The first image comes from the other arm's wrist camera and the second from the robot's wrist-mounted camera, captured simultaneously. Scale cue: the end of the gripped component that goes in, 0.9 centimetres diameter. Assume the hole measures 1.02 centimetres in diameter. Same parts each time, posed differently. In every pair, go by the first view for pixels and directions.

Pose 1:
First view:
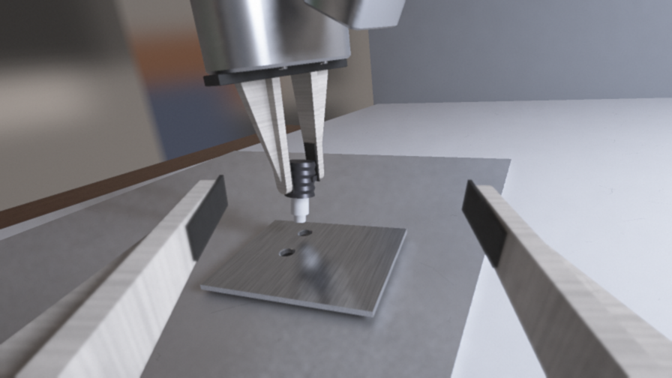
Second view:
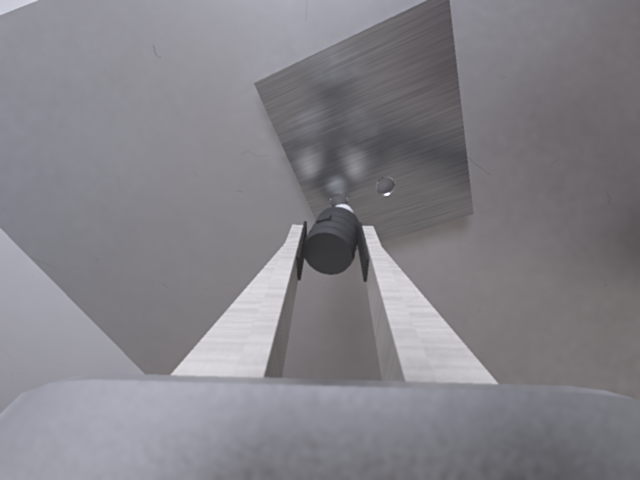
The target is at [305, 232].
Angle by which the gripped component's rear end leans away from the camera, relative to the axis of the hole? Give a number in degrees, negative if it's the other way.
7
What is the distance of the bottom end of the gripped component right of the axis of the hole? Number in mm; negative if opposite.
-2.7

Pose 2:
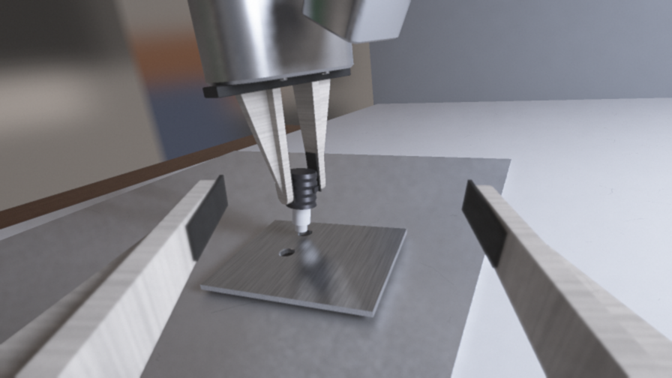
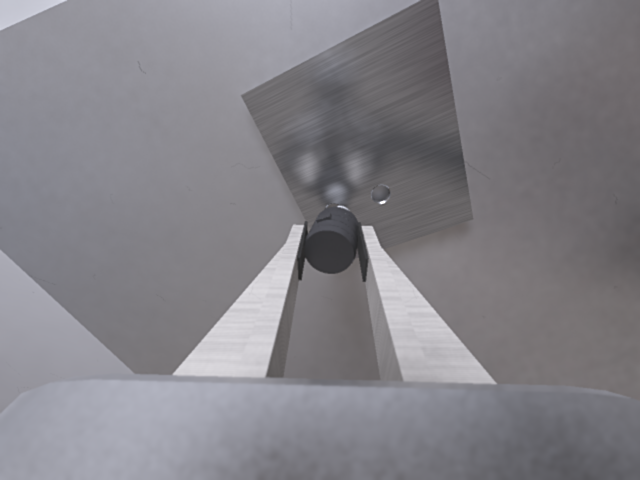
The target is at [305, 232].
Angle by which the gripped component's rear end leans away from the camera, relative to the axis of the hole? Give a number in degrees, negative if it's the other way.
3
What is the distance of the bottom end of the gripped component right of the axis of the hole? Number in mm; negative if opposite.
-2.6

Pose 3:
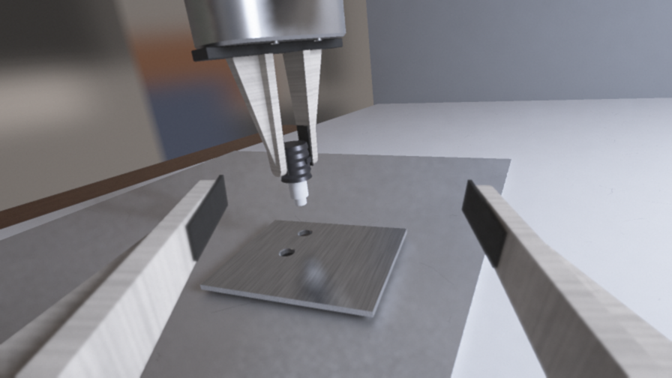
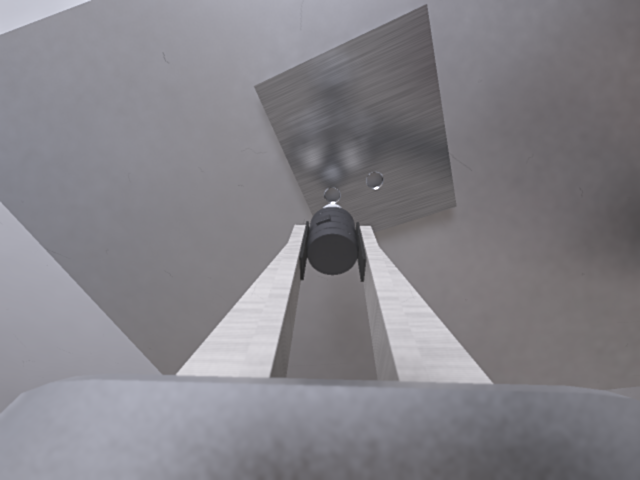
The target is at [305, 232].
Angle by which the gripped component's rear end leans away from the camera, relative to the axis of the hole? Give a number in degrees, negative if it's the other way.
0
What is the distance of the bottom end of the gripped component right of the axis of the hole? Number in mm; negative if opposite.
0.0

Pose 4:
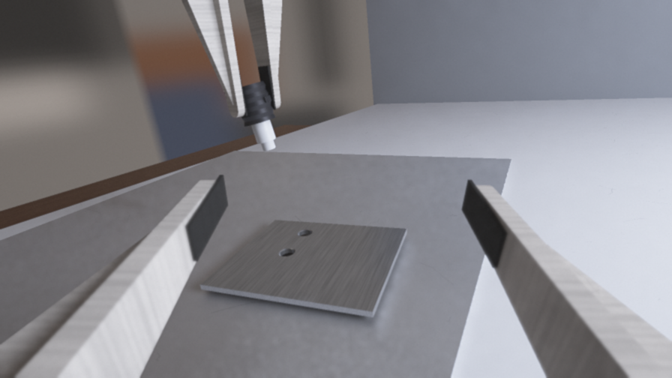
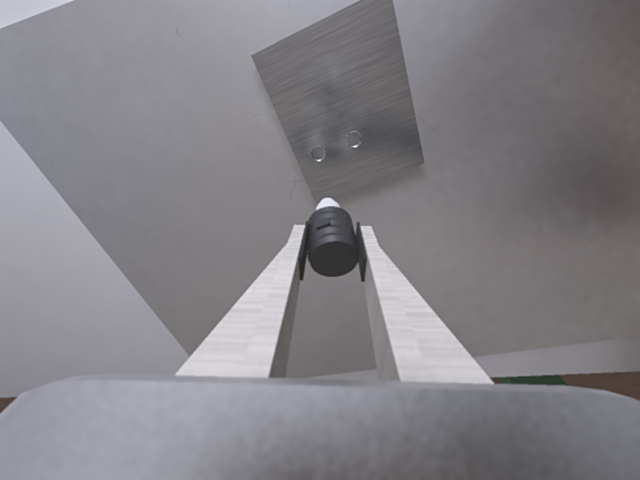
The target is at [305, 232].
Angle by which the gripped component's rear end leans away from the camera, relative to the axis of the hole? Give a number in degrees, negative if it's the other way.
4
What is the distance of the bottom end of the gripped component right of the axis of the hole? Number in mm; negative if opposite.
-15.4

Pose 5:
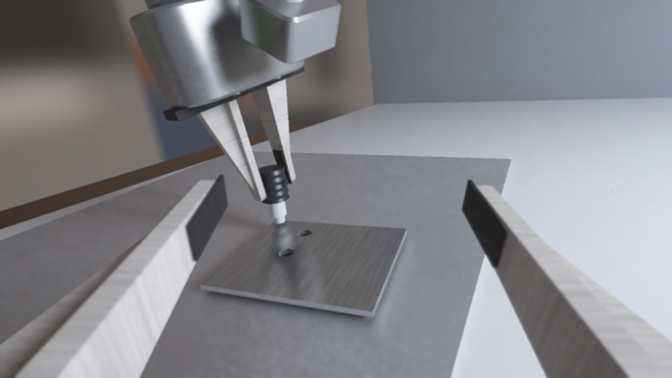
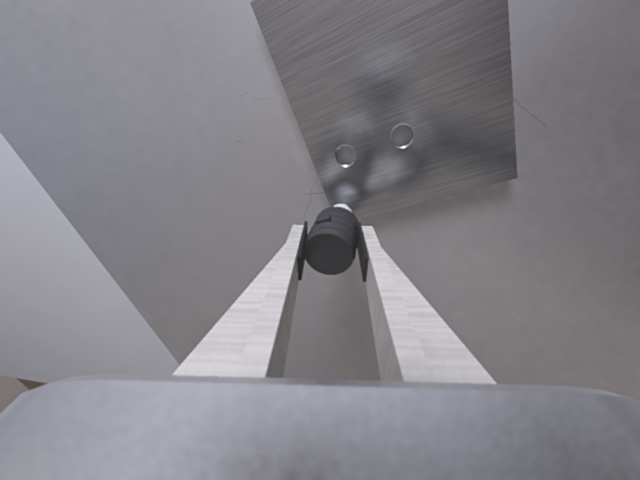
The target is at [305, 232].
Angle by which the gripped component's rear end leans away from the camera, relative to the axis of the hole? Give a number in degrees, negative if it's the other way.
0
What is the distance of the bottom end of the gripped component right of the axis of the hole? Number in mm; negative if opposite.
-17.8
